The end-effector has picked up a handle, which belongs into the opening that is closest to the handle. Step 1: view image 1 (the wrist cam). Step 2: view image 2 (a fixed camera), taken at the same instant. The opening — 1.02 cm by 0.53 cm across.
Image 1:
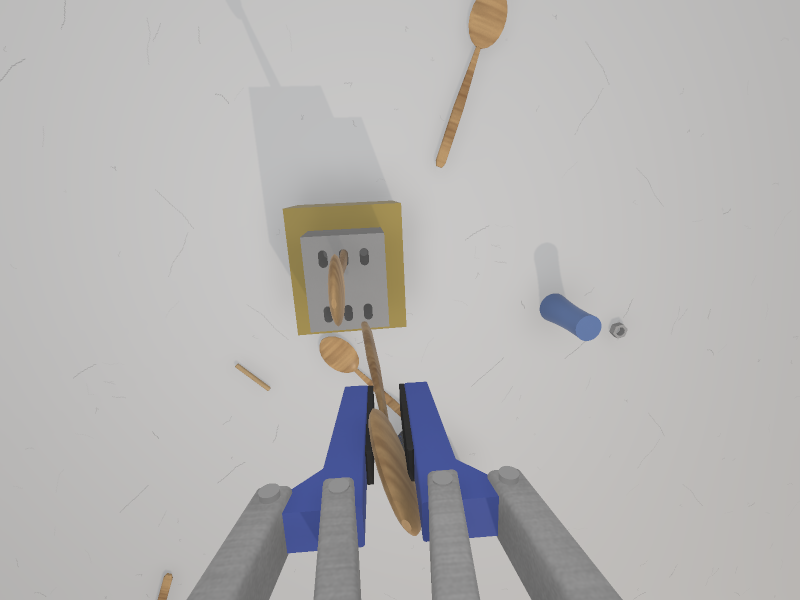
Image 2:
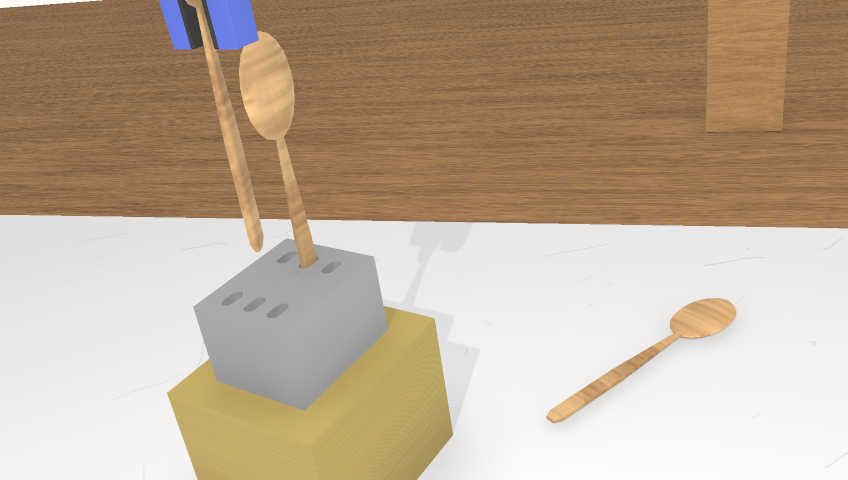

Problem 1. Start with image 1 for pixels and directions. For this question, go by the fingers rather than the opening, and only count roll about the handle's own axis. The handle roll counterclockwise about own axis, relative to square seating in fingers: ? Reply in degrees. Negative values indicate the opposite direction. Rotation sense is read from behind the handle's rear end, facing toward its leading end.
24
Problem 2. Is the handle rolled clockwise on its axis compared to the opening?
No
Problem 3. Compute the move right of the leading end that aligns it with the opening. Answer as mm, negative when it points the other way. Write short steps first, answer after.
Leading end at (366, 325), opening at (368, 311)
Gap along the axis ≈ 27.0 mm
Pushed straight in, it lands at (365, 311)
Its miss has a component of 3.0 px left
Scale that way ≈ 1.64 px/mm
Offset = 3.0 / 1.64 = 1.8 mm
Answer: 1.8
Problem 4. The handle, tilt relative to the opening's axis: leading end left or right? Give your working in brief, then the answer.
Leading end at (366, 325)
50 mm back along its center line: (374, 366)
If it were straight, that would be at (368, 364)
The difference has a component of 5.8 px right
At about 2.37 px/mm, that's 5.8 / 2.37 = 2.4 mm
Its rear end leans asin(2.4 / 50) = 3° that way, so its leading end points left
Answer: Left
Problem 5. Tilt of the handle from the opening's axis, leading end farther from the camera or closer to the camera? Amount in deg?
1 deg closer
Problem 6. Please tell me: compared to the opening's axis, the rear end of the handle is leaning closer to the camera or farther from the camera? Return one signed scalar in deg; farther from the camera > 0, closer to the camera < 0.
1
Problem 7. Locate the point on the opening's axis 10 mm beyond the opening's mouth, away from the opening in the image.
(368, 316)
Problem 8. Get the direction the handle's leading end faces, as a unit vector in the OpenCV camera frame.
[-0.16, -0.28, 0.95]
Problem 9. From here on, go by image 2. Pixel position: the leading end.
(258, 248)
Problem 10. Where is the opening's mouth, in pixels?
(277, 310)
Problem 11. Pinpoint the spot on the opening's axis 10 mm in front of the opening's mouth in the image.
(271, 288)
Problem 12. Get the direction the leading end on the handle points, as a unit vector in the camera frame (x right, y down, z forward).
[0.11, 0.85, 0.52]
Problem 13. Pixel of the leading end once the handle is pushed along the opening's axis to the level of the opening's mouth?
(274, 309)
